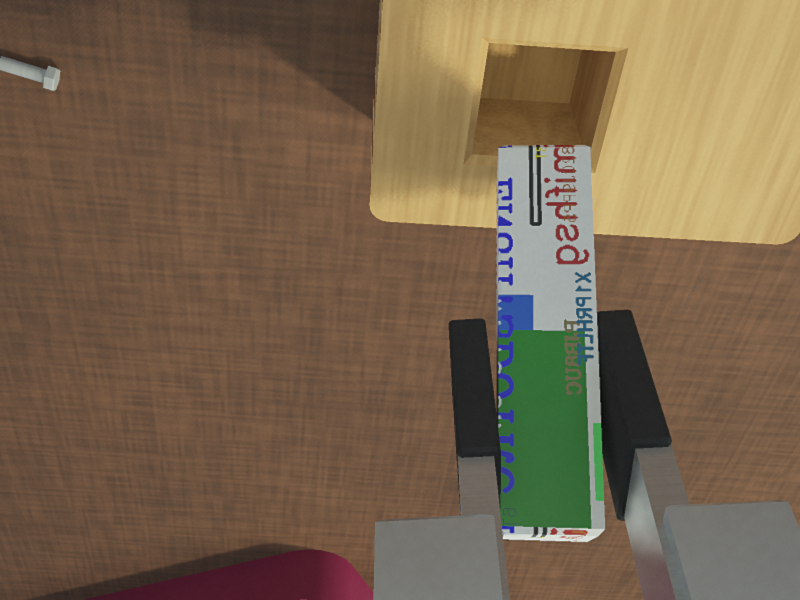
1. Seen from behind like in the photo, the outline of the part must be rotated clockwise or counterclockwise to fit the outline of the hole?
clockwise

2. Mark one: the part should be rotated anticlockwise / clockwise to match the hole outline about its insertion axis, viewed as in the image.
clockwise

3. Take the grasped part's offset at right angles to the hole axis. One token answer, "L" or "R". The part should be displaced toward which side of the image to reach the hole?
R

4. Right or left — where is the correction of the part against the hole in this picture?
Right

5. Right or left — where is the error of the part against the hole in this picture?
Left

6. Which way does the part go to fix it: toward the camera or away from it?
Toward the camera, 7.7 mm.

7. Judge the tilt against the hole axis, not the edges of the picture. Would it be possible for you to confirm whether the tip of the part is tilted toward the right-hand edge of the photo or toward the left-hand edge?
It is tilted toward the right-hand edge.

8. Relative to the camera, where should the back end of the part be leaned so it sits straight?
Toward the camera

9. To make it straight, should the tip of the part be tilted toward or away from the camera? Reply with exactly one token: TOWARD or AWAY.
AWAY
